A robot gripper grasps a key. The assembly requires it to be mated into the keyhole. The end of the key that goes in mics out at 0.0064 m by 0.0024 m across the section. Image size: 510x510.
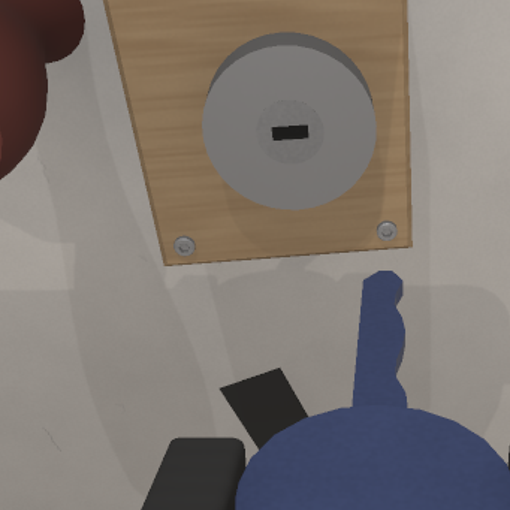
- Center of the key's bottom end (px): (385, 277)
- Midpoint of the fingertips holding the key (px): (377, 468)
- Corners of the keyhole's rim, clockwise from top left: (271, 127), (307, 124), (309, 138), (273, 140)
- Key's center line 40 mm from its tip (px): (378, 461)
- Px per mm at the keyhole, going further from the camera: 5.2
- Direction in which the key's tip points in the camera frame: [0.02, -0.51, 0.86]
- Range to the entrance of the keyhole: 15.1 cm
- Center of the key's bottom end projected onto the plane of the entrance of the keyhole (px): (367, 161)
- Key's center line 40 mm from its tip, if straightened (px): (417, 479)

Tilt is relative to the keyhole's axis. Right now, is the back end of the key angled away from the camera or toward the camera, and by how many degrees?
Toward the camera, 4 degrees

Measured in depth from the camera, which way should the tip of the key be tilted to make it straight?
Toward the camera

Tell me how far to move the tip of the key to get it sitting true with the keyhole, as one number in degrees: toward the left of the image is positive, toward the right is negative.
6°

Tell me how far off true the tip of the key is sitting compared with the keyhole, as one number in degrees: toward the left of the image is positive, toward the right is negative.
-6°

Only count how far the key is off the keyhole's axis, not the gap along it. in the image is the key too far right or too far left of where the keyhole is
too far right

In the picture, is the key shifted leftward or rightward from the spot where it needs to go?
It's shifted rightward.

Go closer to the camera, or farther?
Closer.

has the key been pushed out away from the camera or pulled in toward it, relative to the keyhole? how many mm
pushed out away from the camera, 6.7 mm
